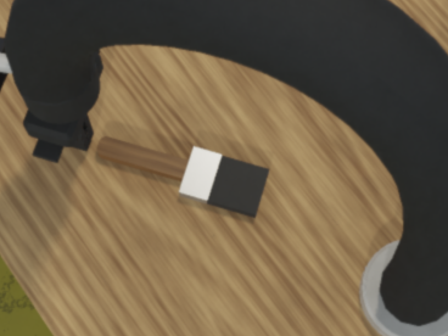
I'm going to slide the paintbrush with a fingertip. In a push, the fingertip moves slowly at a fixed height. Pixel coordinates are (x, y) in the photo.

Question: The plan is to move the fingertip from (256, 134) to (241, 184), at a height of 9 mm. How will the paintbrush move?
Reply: It slides, and turns clockwise by about 20° (seen from above).
